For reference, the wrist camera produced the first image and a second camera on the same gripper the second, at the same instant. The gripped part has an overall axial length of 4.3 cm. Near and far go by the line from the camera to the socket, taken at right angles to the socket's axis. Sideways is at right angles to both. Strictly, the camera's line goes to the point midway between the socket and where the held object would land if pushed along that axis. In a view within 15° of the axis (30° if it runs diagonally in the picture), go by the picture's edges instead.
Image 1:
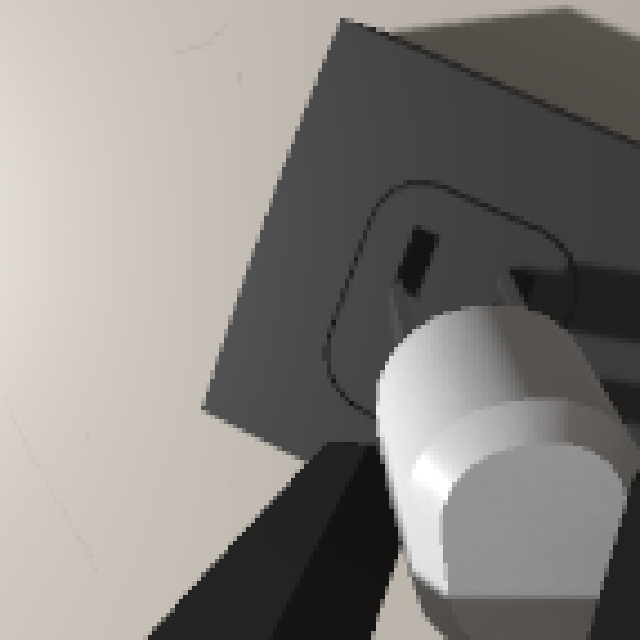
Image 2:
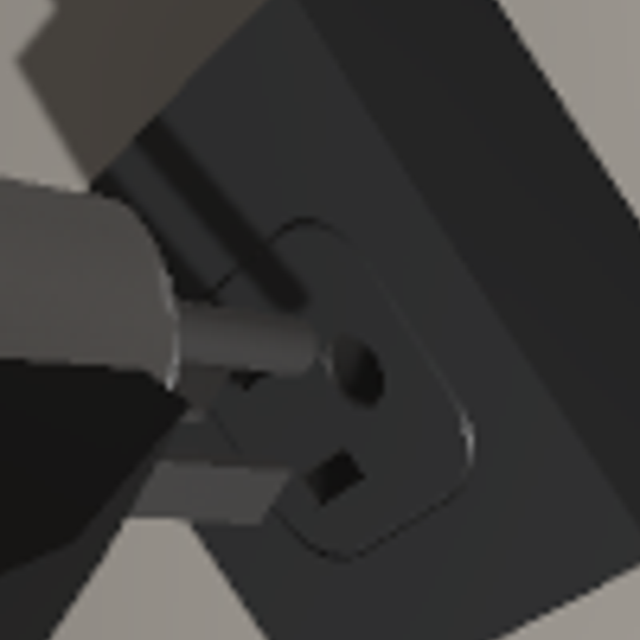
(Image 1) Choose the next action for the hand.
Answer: Swing the gripped part's back end 21° to the left and 18° toward the top of the picture, pivoting on its tip. Twist it 24° clockwise, as seen from its back end. Move the gripped part 1.6 mm to the left and 1.4 mm toward the top of the picture. Then guide it straight in.
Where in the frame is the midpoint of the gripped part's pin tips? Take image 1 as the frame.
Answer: (452, 340)
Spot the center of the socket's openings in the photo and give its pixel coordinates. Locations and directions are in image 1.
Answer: (449, 322)
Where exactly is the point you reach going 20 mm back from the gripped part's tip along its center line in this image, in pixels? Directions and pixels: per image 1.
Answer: (485, 425)
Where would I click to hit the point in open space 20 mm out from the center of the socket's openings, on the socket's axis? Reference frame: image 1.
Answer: (408, 346)
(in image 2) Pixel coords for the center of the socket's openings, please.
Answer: (319, 396)
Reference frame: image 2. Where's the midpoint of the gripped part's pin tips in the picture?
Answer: (270, 398)
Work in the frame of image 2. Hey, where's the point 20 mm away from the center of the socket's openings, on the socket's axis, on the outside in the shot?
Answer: (163, 493)
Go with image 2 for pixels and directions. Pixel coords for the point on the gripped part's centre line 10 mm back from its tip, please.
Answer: (180, 388)
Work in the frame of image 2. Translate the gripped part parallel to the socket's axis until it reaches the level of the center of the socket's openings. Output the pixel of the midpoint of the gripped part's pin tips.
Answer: (311, 374)
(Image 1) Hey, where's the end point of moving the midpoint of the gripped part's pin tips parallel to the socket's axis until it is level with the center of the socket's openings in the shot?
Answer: (462, 334)
